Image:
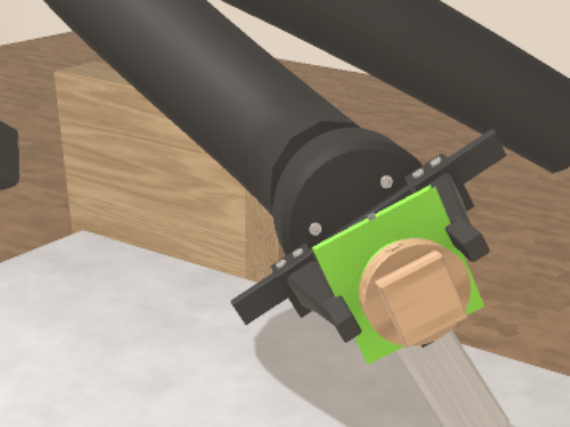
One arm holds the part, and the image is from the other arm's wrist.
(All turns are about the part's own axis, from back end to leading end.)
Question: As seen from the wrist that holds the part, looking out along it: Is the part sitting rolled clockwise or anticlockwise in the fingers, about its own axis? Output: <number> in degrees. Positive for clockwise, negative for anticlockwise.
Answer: -5
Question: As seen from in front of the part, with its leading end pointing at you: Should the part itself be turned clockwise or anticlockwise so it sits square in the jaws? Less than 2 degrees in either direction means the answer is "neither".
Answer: anticlockwise
